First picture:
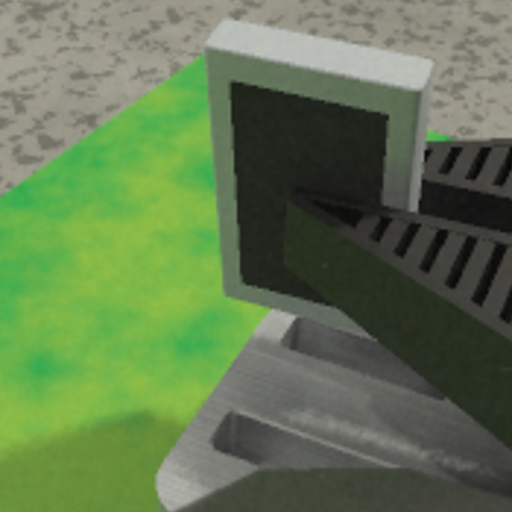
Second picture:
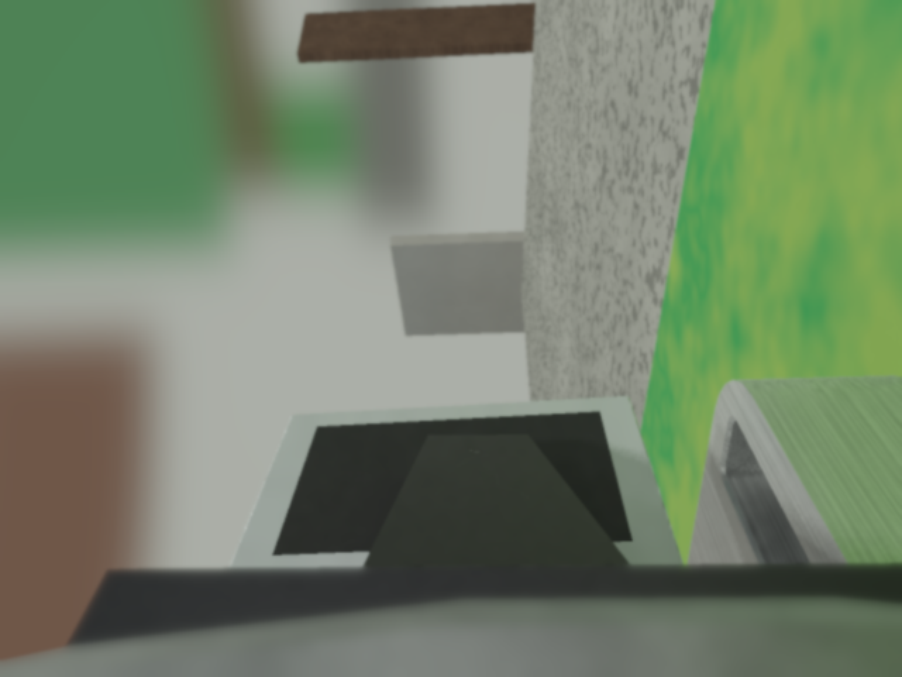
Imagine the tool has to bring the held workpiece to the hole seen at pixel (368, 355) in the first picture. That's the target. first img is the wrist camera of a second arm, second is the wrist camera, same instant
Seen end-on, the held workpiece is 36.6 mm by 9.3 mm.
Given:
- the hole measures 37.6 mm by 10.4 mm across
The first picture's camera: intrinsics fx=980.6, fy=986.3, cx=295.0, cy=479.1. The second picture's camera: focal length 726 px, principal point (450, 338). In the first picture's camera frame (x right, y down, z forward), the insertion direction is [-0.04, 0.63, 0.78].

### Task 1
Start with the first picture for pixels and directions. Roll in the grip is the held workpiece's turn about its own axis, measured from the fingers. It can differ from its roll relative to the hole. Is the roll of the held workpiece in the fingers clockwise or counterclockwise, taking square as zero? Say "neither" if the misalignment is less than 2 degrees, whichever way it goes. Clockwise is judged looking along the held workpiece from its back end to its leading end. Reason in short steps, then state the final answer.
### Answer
Across its leading end, its midline runs from (230, 281) to (399, 326)
Square in the fingers, that would run from (230, 280) to (399, 327)
So it's rolled about 1° counterclockwise
Answer: neither

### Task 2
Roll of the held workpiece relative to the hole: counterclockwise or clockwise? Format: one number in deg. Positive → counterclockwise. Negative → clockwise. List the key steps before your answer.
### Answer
Across its leading end, its midline runs from (230, 281) to (399, 326)
Matched to the hole, that would run from (232, 278) to (398, 330)
So it's rolled about 3° counterclockwise
Answer: 3

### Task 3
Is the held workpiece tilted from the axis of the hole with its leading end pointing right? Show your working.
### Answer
Leading end at (313, 303)
50 mm back along its center line: (317, 72)
If it were straight, that would be at (328, 66)
The difference has a component of 10.1 px left
At about 6.17 px/mm, that's 10.1 / 6.17 = 1.6 mm
Its back end leans asin(1.6 / 50) = 2° that way, so its leading end points right
Answer: Yes

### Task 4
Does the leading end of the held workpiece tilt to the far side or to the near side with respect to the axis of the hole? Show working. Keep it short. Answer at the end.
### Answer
If it were straight, the held workpiece would be seen about 49° from end-on
It's seen about 47° from end-on
Its back end leans 49 - 47 = 2° to the near side, so its leading end points to the far side
Answer: Far side

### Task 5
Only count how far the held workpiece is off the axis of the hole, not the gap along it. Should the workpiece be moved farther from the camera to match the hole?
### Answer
No

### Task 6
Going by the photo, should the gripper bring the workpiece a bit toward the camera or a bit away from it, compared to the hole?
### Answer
A bit toward the camera, 1.1 mm.

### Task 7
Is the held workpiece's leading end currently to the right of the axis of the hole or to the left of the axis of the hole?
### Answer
Left

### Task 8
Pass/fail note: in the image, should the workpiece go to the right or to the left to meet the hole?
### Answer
To the right

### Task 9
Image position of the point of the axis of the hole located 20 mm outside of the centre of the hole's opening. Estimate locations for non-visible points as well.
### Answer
(378, 280)

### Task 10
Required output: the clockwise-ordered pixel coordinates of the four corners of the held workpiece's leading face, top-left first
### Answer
(238, 267), (406, 311), (392, 342), (221, 296)

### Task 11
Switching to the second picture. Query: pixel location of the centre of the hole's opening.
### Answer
(773, 545)

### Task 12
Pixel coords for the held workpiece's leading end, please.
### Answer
(651, 493)

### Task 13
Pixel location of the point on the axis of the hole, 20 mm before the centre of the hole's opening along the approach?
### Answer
(605, 548)

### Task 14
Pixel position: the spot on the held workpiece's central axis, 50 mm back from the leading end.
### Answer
(292, 509)

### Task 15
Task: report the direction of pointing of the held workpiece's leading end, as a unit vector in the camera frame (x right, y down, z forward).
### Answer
[1.00, -0.06, -0.08]

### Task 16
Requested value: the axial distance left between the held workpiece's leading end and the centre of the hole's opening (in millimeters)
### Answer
11.6 mm

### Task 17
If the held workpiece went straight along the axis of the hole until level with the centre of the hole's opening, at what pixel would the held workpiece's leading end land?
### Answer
(737, 491)

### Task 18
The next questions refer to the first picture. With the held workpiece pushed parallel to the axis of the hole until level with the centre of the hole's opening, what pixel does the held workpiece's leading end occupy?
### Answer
(310, 345)
